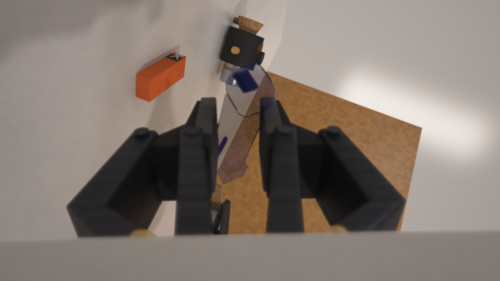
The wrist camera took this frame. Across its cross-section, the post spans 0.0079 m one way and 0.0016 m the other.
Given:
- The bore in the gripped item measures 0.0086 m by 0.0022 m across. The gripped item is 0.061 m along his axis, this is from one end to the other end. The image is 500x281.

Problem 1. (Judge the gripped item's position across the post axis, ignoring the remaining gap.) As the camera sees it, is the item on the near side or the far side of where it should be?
the near side

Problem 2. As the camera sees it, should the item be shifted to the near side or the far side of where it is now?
the far side

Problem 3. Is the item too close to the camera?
Yes.

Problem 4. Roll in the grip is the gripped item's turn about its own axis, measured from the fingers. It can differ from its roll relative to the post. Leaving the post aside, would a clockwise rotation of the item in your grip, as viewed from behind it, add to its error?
No

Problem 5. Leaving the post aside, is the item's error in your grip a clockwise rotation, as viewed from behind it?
No

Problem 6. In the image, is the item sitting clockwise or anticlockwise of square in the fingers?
anticlockwise

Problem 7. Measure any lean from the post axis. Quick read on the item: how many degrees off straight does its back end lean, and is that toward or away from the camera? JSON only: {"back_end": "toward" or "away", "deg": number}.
{"back_end": "toward", "deg": 5}

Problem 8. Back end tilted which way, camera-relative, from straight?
Toward the camera.

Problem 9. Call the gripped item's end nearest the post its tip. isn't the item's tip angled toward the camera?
no

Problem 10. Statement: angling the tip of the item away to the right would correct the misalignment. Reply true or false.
true

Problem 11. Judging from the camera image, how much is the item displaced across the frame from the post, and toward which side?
4.9 mm toward the right

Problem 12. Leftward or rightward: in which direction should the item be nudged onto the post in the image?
Leftward

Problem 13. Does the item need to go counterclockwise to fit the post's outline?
Yes
